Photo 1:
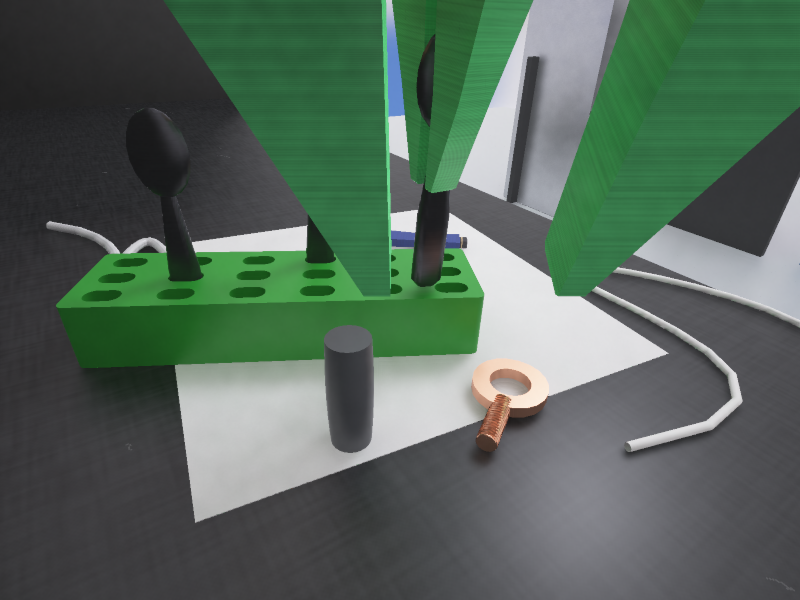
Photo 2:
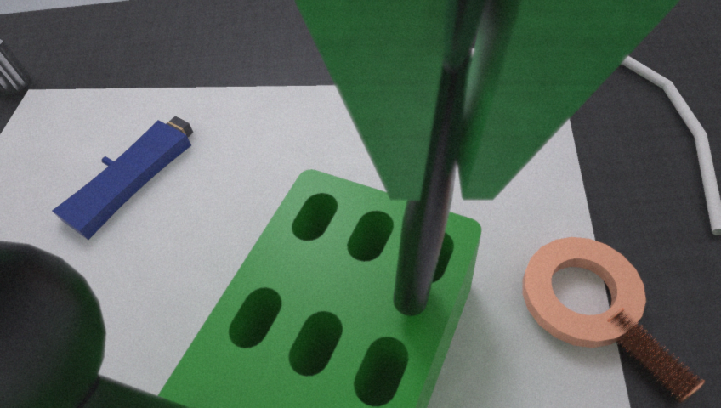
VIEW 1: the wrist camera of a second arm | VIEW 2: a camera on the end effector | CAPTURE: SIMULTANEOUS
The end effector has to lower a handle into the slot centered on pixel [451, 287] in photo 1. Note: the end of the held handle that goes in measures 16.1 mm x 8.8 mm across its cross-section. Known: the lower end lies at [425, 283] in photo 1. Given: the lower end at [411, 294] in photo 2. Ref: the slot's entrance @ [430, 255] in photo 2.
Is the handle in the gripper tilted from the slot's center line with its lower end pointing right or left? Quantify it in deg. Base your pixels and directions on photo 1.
3° left
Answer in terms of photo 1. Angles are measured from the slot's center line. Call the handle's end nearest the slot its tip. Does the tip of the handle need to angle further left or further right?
Further right
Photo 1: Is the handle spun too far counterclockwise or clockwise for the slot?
Counterclockwise
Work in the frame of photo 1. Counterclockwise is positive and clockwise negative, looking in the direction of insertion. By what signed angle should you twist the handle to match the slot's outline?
-8°
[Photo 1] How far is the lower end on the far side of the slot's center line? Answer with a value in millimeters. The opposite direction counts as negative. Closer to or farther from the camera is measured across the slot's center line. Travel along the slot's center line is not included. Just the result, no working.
-2.9
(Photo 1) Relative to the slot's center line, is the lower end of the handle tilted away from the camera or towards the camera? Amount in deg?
4° away
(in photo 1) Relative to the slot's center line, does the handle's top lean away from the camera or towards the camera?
towards
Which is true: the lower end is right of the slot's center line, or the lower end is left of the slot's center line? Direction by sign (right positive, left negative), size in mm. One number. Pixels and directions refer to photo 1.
-14.1
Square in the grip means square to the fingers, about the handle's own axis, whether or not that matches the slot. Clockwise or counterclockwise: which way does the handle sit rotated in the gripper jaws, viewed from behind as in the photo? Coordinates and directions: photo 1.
Clockwise
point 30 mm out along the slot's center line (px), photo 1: [456, 235]
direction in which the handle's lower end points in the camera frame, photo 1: [-0.07, 0.82, 0.57]
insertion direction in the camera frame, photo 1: [-0.03, 0.86, 0.51]
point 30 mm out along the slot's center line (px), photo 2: [433, 193]
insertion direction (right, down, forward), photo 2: [0.09, 0.58, 0.81]
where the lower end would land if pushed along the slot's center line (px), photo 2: [412, 298]
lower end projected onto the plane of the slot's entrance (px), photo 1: [424, 288]
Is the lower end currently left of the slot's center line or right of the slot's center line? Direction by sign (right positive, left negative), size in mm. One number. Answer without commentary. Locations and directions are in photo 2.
-4.9
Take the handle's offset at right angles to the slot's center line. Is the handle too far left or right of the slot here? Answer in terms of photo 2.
left
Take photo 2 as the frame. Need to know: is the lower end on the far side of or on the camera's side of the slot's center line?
camera's side
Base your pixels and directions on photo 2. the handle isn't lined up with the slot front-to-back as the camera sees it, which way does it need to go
back, away from the camera
